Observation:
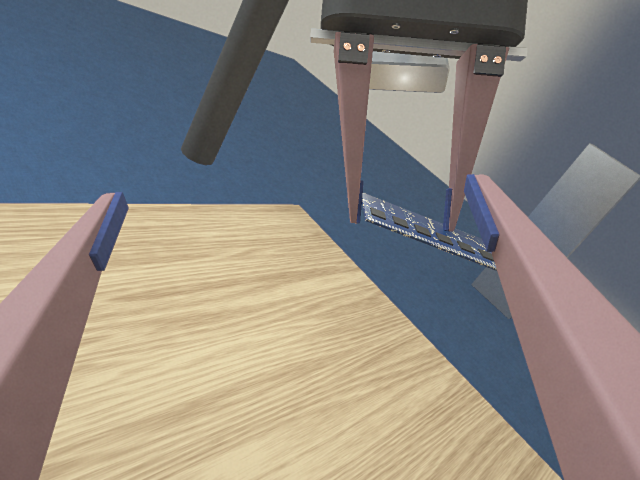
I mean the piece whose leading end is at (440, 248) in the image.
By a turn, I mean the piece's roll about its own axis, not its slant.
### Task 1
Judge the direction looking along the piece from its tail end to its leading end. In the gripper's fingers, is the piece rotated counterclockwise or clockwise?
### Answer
Counterclockwise

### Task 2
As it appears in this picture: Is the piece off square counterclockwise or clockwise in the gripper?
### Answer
Clockwise

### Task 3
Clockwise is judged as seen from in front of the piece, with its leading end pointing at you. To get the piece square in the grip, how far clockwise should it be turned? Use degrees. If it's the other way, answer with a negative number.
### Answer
-17
